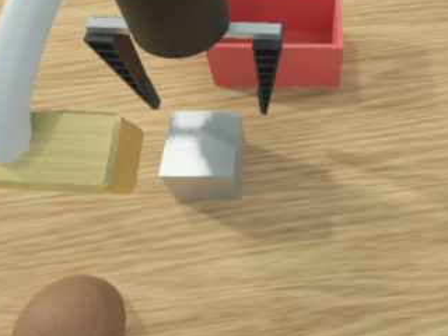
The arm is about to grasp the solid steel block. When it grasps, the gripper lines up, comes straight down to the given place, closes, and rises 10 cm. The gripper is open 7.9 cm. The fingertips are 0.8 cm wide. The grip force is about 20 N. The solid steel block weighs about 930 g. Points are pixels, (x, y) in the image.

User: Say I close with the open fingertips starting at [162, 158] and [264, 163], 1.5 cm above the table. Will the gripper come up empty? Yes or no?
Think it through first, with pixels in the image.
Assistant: Way in: clear.
The fingers overlap it by 3.3 cm from their tips.
Width at the pads: 4.9 cm
Once gripped, the pads press on it head-on.
Weight: about 930 g
Center of mass: [207, 156], 0.1 cm horizontally from the middle of where it's gripped
The pads can hold that.
Answer: No
